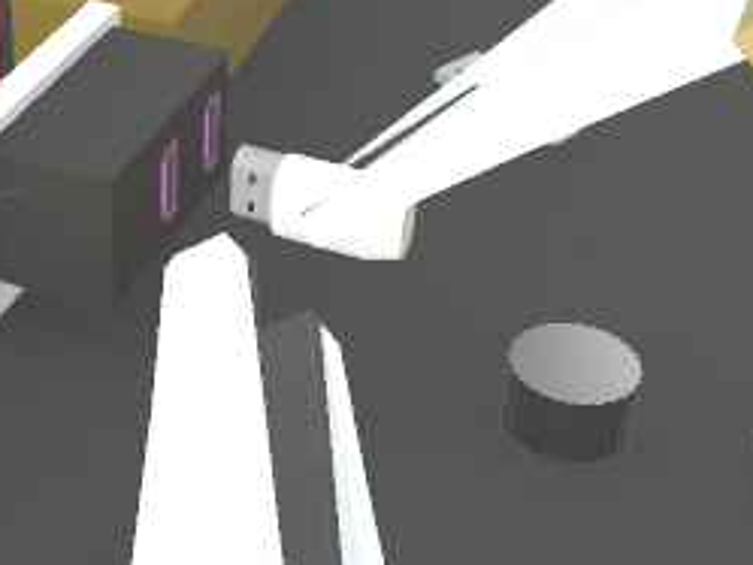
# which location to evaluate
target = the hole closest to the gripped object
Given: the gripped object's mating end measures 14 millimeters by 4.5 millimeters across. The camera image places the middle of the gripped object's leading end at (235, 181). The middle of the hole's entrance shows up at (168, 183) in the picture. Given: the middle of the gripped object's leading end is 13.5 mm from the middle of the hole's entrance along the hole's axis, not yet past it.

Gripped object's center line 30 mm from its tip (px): (389, 222)
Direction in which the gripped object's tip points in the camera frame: [-0.90, -0.25, 0.36]
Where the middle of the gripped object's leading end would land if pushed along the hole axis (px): (168, 165)
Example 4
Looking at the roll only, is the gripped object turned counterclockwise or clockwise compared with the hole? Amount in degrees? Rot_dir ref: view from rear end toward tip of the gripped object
Clockwise, 1°
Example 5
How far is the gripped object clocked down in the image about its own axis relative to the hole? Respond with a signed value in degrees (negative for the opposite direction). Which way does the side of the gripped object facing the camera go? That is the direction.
-1
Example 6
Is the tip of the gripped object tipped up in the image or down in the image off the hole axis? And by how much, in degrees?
Up, 1°
